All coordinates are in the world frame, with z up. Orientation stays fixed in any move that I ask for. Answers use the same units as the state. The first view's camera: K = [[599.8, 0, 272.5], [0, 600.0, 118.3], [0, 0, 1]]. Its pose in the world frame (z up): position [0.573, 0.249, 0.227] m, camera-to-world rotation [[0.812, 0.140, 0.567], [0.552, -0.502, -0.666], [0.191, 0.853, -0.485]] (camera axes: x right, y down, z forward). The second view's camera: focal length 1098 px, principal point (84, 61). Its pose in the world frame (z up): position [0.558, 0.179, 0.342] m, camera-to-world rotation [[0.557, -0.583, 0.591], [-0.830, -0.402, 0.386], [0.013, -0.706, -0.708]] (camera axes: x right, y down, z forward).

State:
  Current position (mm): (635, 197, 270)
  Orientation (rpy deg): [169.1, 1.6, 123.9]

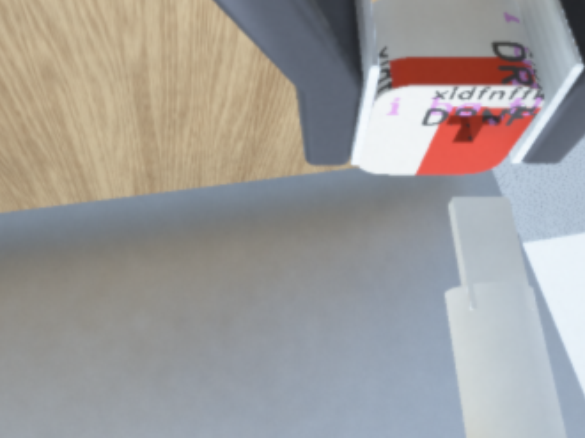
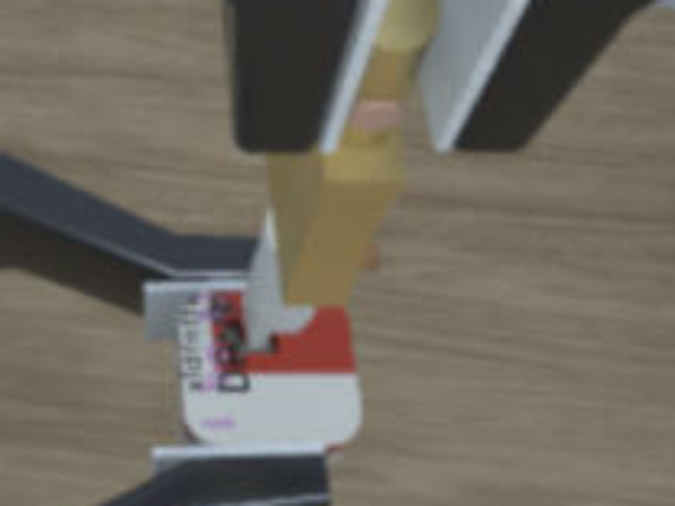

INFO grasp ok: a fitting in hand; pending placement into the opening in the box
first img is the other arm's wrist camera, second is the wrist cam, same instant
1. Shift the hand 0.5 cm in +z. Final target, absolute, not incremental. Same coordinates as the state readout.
(635, 197, 275)
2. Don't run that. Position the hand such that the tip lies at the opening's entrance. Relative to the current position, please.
(2, 3, -12)
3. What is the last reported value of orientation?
[169.1, 1.6, 123.9]
